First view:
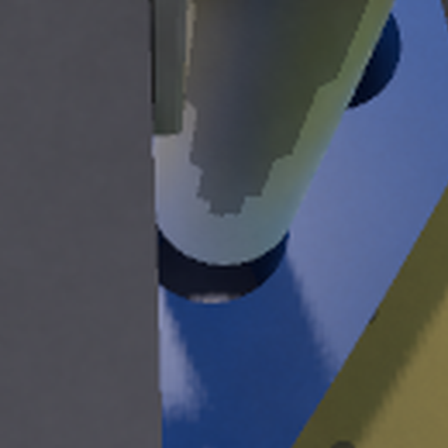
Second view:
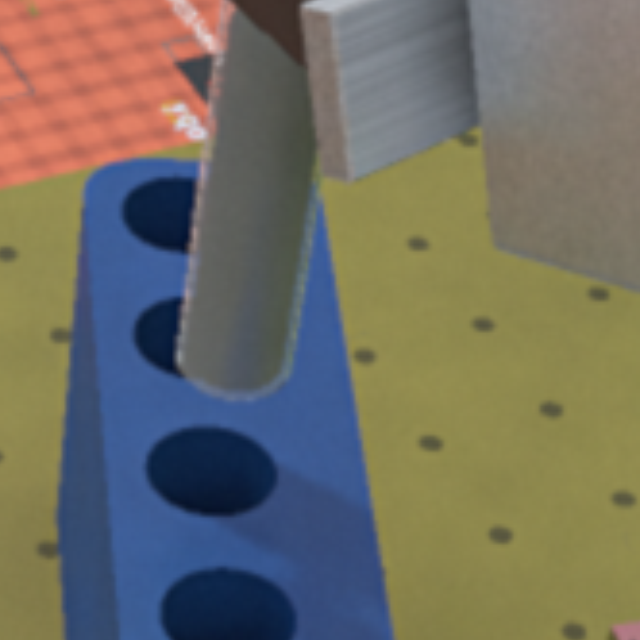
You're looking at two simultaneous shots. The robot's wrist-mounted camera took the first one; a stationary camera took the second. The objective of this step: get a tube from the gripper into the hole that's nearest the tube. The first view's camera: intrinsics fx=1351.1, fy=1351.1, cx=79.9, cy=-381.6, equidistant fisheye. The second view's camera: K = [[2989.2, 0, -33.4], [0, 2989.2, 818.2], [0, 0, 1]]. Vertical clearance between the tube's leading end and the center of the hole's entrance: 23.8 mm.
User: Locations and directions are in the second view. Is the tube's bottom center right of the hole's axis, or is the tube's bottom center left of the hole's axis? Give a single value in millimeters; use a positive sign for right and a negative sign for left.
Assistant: 1.3

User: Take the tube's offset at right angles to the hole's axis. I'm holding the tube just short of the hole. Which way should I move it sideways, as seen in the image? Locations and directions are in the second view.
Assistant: Left.

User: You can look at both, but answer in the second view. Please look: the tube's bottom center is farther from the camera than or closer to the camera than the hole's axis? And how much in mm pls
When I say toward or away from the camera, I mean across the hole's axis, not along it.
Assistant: closer, 1.1 mm

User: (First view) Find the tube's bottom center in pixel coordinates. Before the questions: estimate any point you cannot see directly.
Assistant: [224, 196]

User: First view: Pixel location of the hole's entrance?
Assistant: [211, 227]

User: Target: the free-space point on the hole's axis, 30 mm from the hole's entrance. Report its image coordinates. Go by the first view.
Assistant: [225, 170]

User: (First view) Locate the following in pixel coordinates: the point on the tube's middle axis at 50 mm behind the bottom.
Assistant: [261, 55]

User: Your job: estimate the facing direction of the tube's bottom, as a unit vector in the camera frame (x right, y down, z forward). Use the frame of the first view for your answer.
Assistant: [0.03, 0.63, 0.77]

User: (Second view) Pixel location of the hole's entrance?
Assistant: [211, 470]

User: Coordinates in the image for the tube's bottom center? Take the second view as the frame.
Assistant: [233, 366]

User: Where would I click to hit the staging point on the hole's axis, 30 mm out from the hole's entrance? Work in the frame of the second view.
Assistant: [230, 331]

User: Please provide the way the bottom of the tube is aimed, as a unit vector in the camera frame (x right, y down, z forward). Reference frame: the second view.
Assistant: [-0.04, 0.65, 0.76]

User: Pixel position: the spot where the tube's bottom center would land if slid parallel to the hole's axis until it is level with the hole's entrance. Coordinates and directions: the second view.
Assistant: [218, 476]

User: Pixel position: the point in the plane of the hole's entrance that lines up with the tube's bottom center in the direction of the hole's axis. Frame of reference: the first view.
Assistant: [212, 239]
